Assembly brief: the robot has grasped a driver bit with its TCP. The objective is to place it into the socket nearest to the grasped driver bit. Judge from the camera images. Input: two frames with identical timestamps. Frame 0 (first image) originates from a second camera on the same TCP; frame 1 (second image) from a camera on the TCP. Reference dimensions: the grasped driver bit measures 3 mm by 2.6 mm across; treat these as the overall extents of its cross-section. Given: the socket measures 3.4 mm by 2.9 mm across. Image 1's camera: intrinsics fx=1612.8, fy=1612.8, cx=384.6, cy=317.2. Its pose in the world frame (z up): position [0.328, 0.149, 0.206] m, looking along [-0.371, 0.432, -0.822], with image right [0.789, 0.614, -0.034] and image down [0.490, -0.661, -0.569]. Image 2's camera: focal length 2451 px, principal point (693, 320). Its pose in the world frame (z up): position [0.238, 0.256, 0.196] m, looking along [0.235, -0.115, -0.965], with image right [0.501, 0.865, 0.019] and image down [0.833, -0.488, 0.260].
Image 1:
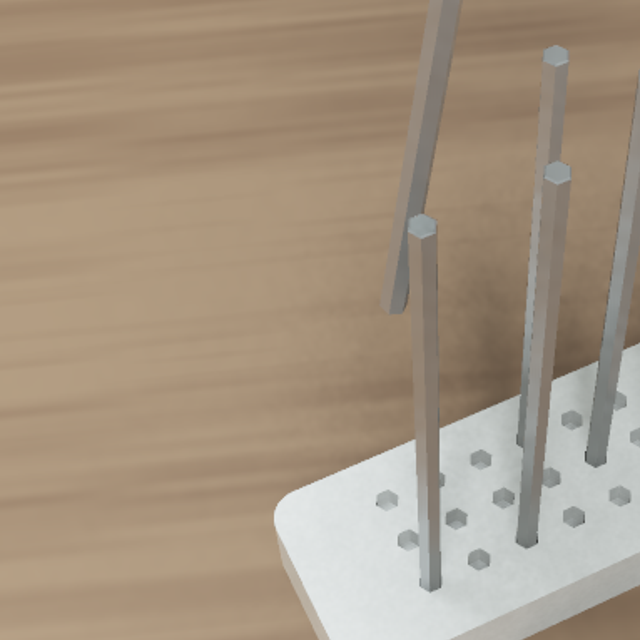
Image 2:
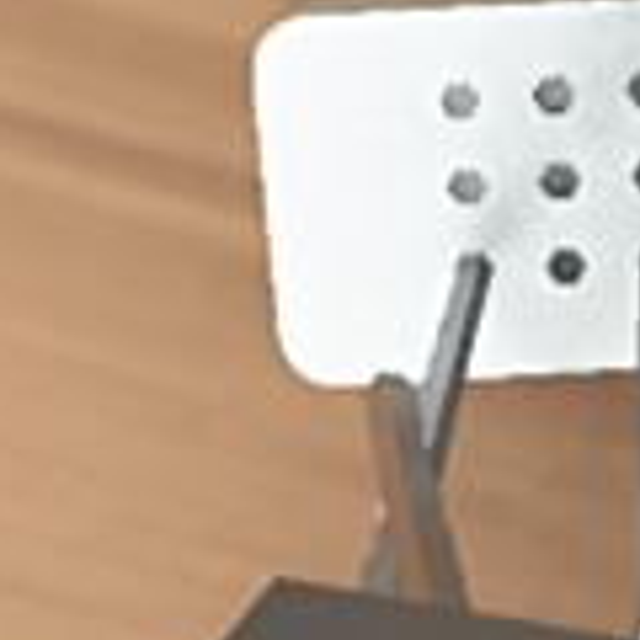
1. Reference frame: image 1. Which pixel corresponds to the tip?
(393, 305)

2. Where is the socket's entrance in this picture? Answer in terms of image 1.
(408, 540)

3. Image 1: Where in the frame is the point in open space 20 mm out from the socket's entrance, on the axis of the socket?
(405, 466)

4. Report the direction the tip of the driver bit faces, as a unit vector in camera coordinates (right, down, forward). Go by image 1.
[-0.11, 0.63, 0.77]

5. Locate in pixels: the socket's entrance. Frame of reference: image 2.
(466, 187)

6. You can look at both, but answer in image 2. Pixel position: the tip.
(388, 392)

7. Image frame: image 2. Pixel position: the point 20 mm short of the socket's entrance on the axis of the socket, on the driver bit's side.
(446, 247)

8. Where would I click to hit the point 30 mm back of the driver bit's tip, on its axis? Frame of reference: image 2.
(430, 575)

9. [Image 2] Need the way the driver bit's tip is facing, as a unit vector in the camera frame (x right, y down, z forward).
[-0.18, -0.24, 0.96]

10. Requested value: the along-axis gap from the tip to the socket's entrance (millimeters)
54.8 mm

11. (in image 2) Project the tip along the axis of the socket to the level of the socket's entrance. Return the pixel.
(460, 186)

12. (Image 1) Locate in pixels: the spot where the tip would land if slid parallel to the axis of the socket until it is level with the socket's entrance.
(405, 540)

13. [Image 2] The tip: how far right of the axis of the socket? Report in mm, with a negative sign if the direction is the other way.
-0.5

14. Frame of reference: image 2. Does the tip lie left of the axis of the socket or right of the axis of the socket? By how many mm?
left, 0.5 mm

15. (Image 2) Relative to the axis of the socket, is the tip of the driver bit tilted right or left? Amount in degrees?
left, 9 deg

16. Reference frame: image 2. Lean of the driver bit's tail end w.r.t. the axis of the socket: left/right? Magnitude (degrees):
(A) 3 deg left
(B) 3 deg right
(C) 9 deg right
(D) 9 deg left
C

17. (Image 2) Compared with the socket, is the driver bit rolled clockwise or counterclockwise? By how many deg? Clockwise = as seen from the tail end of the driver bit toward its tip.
clockwise, 15 deg

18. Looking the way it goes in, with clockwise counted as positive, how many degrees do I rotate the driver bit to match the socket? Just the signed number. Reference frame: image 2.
-15

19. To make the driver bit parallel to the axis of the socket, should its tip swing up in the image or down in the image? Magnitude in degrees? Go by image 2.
up, 1 deg

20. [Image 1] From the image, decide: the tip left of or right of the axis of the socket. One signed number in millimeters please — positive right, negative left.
-0.5
